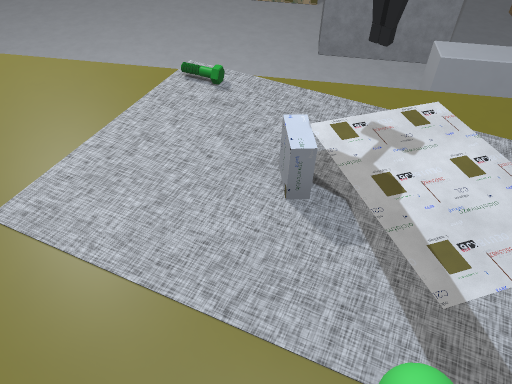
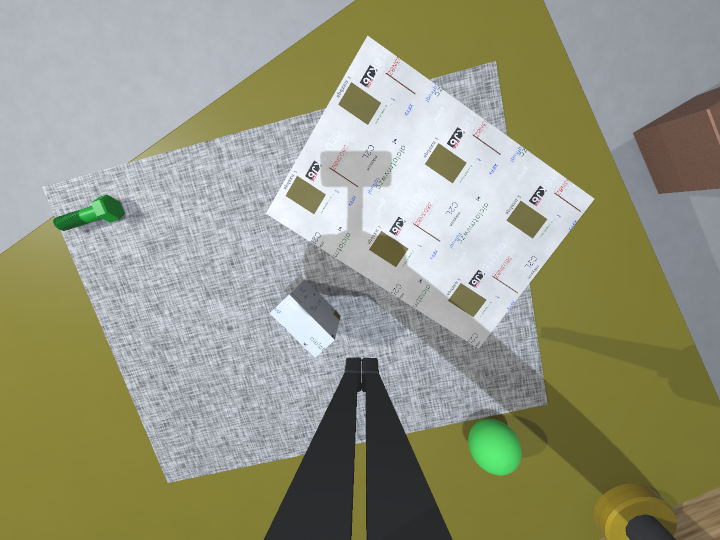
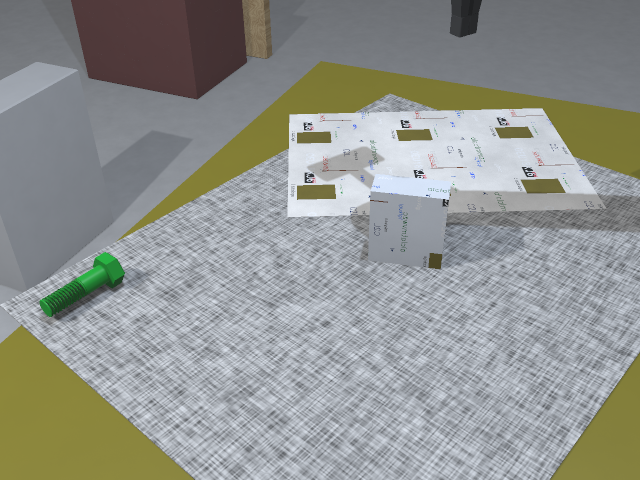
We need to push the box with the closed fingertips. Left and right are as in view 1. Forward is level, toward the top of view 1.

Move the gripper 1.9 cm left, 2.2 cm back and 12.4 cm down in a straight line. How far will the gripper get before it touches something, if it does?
All the way
